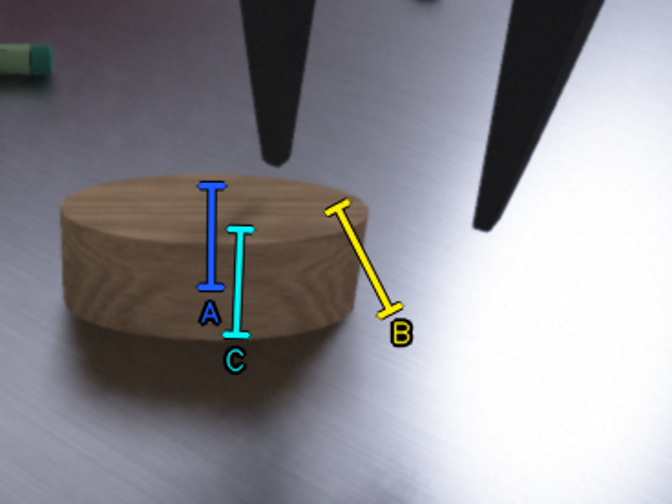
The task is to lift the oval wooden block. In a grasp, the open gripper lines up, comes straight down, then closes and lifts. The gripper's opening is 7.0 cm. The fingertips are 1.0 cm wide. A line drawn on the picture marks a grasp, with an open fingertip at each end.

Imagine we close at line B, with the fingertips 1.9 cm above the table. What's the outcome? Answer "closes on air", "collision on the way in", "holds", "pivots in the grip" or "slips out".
slips out
